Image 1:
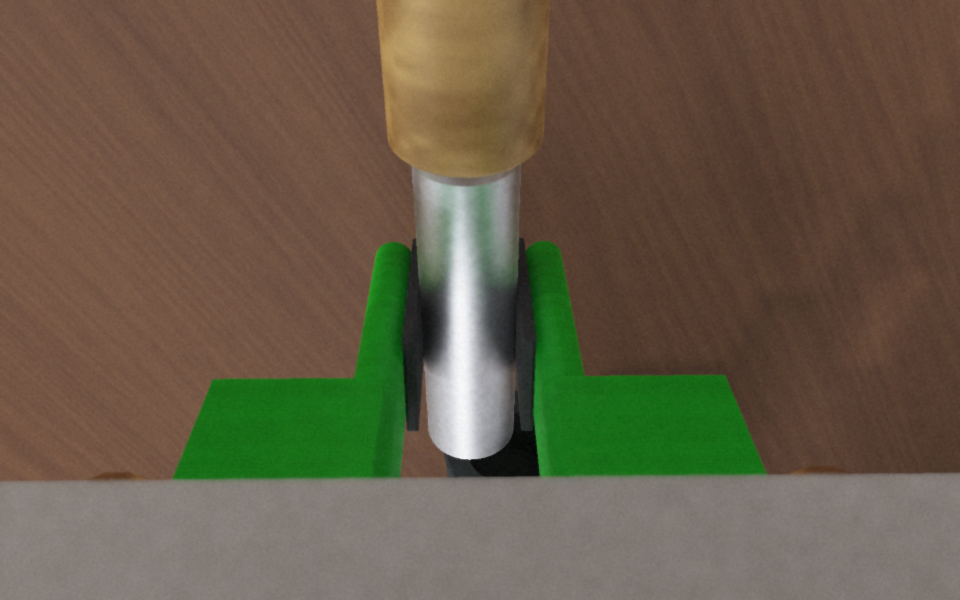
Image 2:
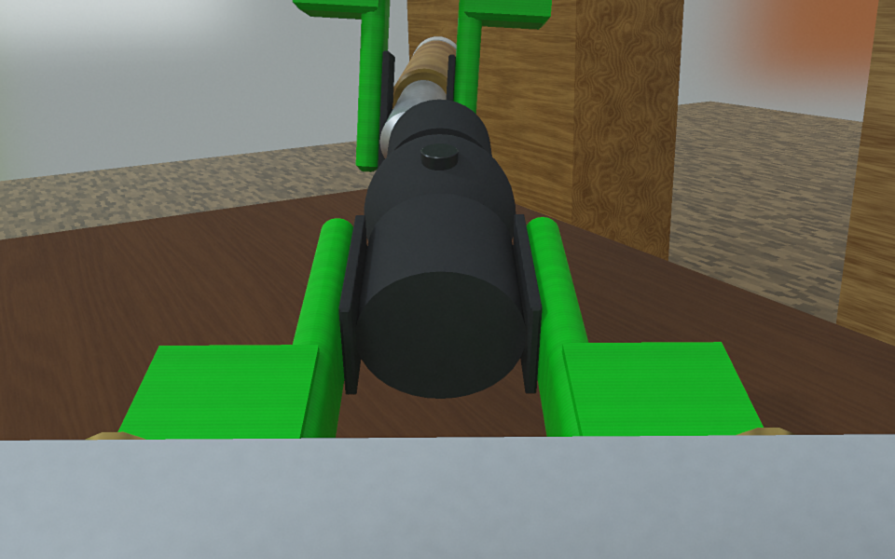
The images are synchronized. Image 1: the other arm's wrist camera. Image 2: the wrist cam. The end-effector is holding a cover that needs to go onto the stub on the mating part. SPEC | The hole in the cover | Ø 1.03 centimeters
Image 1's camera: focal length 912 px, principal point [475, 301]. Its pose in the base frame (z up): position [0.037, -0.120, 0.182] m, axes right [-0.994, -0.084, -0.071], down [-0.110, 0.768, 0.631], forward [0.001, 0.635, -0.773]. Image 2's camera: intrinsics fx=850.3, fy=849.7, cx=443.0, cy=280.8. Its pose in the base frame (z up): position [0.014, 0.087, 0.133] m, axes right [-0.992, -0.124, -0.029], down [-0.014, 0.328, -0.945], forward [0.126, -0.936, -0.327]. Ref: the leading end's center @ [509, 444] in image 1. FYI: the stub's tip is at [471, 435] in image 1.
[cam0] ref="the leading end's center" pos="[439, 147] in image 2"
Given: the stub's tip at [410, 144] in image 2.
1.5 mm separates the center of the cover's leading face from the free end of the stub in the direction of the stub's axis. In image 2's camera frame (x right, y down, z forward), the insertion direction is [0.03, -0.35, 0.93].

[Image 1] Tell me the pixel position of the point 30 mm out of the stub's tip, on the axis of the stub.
[473, 580]
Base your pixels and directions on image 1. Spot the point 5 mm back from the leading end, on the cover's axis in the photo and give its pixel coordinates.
[511, 465]
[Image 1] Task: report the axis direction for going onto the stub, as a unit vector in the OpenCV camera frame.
[-0.01, -0.76, -0.65]
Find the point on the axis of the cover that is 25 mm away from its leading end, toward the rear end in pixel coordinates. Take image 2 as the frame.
[439, 223]
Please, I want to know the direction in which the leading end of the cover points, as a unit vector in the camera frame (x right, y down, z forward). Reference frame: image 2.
[-0.01, -0.52, 0.85]
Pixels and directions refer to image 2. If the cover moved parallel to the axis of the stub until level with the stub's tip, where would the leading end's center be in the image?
[439, 145]
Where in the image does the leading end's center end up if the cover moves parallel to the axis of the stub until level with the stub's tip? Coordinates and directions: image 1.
[510, 436]
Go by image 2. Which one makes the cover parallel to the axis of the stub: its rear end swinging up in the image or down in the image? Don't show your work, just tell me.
Up
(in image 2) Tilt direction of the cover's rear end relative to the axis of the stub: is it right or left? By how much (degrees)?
2 degrees right
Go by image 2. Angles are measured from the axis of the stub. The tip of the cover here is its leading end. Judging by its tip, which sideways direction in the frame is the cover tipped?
Left
